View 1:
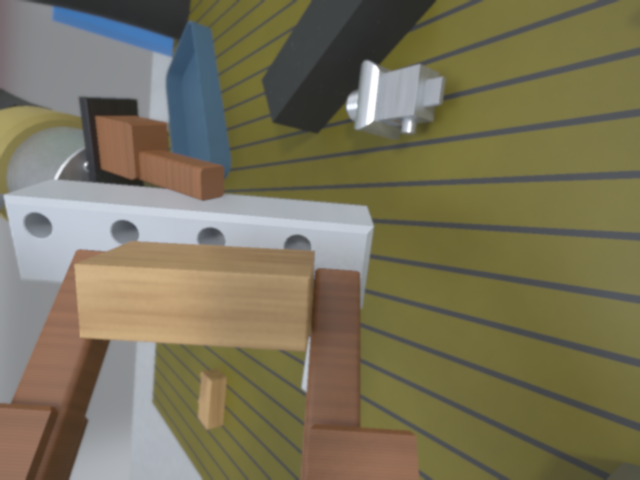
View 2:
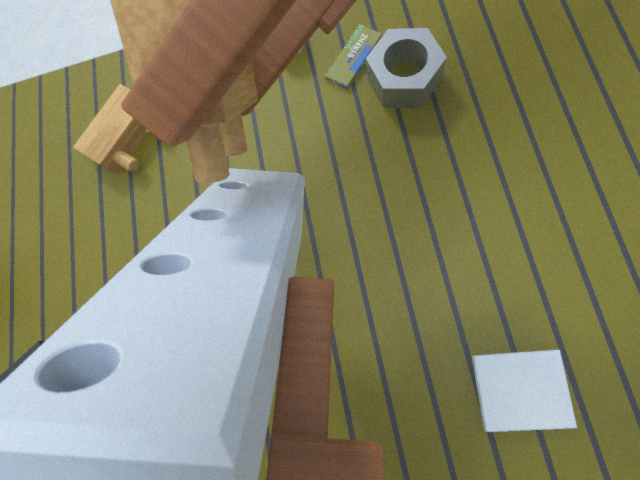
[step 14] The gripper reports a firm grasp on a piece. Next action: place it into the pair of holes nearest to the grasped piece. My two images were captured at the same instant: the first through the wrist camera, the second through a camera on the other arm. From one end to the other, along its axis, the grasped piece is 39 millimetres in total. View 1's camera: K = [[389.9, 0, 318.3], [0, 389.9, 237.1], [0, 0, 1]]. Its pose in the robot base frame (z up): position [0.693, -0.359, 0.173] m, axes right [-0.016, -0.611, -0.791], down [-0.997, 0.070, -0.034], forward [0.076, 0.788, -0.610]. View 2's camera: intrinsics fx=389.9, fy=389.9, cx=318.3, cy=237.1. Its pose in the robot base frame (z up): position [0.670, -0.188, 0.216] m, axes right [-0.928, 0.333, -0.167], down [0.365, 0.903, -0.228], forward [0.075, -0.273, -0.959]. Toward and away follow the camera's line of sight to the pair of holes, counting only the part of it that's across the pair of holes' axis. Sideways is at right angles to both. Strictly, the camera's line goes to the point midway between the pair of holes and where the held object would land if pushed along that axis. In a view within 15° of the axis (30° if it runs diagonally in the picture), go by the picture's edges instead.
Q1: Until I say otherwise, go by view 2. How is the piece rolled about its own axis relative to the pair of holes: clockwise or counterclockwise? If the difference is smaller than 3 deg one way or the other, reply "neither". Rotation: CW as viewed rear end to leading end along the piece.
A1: neither

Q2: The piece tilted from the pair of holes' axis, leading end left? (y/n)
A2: No

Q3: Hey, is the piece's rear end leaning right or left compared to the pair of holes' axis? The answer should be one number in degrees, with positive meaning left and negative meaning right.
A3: 10

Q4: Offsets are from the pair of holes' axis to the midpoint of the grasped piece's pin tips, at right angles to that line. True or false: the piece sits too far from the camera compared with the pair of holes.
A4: False

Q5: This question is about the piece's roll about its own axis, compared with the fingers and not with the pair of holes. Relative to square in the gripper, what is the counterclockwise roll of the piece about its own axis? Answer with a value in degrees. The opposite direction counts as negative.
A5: 2
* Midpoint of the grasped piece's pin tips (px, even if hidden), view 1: (235,262)
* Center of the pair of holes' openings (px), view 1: (254,244)
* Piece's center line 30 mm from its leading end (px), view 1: (205,294)
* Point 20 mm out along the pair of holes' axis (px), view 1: (242,269)
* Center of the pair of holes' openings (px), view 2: (222,197)
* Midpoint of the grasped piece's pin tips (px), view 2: (225,164)
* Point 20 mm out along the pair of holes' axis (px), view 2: (220,130)
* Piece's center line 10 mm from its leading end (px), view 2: (217,128)
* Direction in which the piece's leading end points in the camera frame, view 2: [0.10, 0.90, 0.41]
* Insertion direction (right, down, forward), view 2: [-0.07, 0.92, 0.39]
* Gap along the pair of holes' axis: 11.1 mm
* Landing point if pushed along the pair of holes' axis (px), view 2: (226,202)
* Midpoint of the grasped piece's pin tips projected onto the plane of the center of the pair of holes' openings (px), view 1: (242,248)
